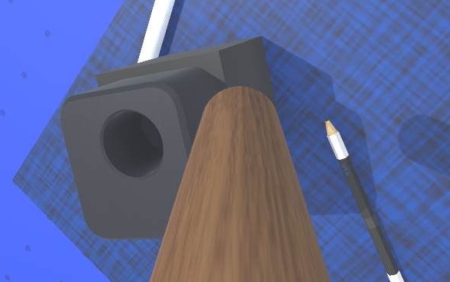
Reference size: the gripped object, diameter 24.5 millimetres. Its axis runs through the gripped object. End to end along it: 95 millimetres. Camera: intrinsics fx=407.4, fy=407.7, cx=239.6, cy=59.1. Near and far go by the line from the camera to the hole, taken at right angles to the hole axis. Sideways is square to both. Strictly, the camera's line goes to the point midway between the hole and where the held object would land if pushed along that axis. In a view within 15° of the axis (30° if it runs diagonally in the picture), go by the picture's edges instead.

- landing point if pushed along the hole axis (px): (243, 119)
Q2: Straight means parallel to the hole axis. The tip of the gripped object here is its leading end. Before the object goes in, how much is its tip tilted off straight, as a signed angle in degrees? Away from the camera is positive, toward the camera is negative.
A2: +14°
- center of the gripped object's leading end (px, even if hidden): (240, 122)
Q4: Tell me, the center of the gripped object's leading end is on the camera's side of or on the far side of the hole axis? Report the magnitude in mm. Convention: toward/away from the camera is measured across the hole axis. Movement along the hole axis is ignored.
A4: camera's side, 42.2 mm
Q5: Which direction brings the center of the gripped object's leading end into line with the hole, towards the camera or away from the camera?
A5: away
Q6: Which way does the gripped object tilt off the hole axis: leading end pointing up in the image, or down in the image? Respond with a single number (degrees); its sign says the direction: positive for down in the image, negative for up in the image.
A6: -11
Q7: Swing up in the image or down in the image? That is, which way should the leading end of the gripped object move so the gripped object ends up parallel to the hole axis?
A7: down
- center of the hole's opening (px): (131, 145)
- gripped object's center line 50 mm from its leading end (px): (240, 200)
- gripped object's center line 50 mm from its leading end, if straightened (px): (165, 193)
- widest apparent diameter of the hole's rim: 69 px
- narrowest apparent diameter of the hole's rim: 57 px
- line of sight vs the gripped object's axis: 18 degrees
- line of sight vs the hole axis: 38 degrees
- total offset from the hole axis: 44.9 mm
